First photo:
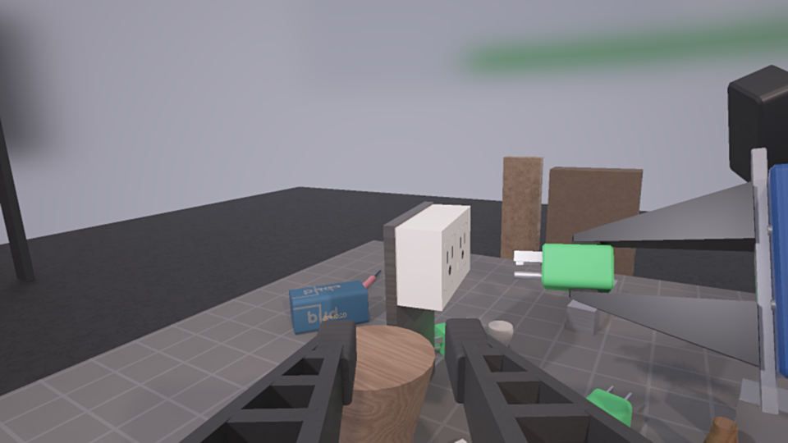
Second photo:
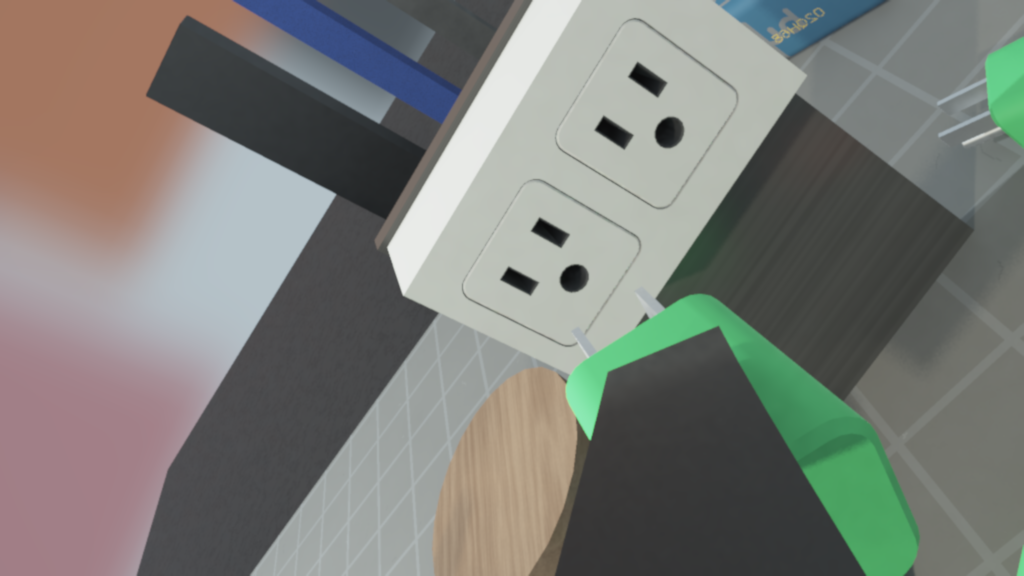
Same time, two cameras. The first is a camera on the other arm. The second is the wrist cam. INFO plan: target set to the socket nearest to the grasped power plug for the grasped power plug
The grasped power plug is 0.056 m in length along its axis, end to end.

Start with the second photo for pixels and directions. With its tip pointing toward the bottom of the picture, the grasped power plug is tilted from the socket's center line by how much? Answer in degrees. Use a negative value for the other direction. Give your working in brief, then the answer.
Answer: Tip at (626, 343)
10 mm back along its center line: (647, 369)
If it were straight, that would be at (649, 370)
The difference has a component of 1.9 px toward the top of the picture
At about 5.42 px/mm, that's 1.9 / 5.42 = 0.4 mm
Its back end leans asin(0.4 / 10) = 2° that way, so its tip points toward the bottom of the picture
Final answer: 2
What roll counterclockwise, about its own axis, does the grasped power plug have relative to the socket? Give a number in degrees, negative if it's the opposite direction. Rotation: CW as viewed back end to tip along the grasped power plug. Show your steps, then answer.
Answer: Across its tip, its midline runs from (592, 365) to (661, 322)
Matched to the socket, that would run from (604, 376) to (649, 310)
So it's rolled about 27° clockwise
Final answer: -27
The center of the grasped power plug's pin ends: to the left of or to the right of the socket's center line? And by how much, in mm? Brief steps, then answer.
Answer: Tip at (626, 343), socket at (553, 267)
Gap along the axis ≈ 42.3 mm
Pushed straight in, it lands at (554, 259)
Its miss has a component of 1.2 px right
Scale that way ≈ 4.34 px/mm
Offset = 1.2 / 4.34 = 0.3 mm
Final answer: 0.3 mm right
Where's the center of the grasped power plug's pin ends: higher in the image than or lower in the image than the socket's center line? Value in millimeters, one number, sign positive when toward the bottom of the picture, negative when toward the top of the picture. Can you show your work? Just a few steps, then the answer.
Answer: Tip at (626, 343), socket at (553, 267)
Gap along the axis ≈ 42.3 mm
Pushed straight in, it lands at (554, 259)
Its miss has a component of 7.6 px toward the top of the picture
Scale that way ≈ 4.21 px/mm
Offset = 7.6 / 4.21 = 1.8 mm
Final answer: -1.8
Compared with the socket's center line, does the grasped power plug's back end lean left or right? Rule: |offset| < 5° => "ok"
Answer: ok
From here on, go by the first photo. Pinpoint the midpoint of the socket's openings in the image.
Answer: (450, 261)
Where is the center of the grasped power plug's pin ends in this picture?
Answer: (514, 265)
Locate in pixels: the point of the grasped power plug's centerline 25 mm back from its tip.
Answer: (556, 267)
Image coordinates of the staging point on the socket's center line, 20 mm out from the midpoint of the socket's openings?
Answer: (479, 264)
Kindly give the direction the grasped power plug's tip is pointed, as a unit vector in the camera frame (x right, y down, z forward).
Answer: [-0.93, -0.01, 0.36]
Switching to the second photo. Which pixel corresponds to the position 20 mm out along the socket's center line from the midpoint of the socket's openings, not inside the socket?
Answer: (583, 302)
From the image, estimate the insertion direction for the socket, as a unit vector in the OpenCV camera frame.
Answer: [-0.25, -0.38, 0.89]
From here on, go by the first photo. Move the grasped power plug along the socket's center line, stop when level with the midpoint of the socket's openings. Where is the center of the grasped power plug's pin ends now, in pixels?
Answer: (450, 260)
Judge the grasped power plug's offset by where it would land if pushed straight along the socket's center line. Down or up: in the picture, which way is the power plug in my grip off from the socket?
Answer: up
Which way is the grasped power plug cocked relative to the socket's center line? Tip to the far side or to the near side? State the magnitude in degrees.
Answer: 0°
